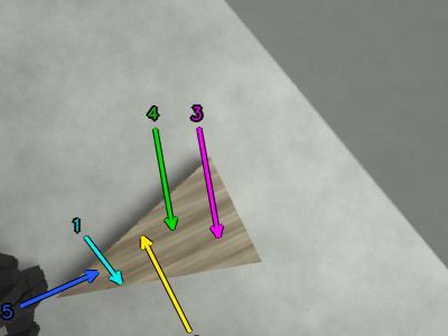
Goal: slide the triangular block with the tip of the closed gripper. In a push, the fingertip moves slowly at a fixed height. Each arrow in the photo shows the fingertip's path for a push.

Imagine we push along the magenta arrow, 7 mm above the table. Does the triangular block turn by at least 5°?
Yes
